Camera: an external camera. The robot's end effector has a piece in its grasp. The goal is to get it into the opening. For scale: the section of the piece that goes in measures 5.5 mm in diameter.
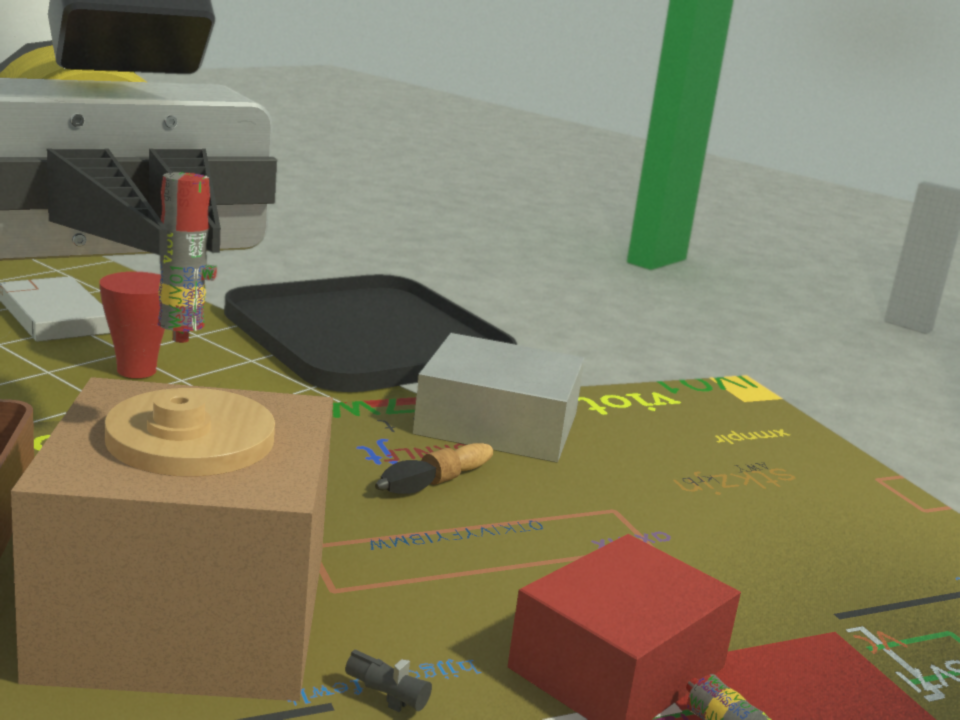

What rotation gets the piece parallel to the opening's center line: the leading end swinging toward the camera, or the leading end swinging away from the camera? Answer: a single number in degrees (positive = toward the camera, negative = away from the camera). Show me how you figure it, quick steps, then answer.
Leading end at (180, 340)
50 mm back along its center line: (185, 192)
If it were straight, that would be at (183, 194)
The difference has a component of 2.0 px away from the camera
At about 0.76 px/mm, that's 2.0 / 0.76 = 2.6 mm
Its top leans asin(2.6 / 50) = 3° that way, so its leading end points toward the camera
Answer: -3
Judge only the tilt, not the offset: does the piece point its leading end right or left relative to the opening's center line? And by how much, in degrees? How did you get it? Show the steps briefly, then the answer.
Leading end at (180, 340)
50 mm back along its center line: (185, 192)
If it were straight, that would be at (183, 194)
The difference has a component of 2.2 px right
At about 3.23 px/mm, that's 2.2 / 3.23 = 0.7 mm
Its top leans asin(0.7 / 50) = 1° that way, so its leading end points left
Answer: left, 1°
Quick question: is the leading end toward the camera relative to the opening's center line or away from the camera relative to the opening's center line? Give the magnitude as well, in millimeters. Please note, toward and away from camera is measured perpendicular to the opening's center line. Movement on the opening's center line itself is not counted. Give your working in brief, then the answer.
Leading end at (180, 340), opening at (179, 400)
Gap along the axis ≈ 20.4 mm
Pushed straight in, it lands at (179, 396)
Its miss has a component of 3.8 px away from the camera
Scale that way ≈ 1.19 px/mm
Offset = 3.8 / 1.19 = 3.2 mm
Answer: away, 3.2 mm
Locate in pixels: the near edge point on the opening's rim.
(179, 403)
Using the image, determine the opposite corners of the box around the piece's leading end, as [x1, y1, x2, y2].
[172, 337, 189, 343]
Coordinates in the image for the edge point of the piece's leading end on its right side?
(189, 340)
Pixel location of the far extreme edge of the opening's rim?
(179, 396)
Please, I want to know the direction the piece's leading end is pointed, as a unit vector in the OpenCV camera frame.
[-0.11, 0.94, 0.31]
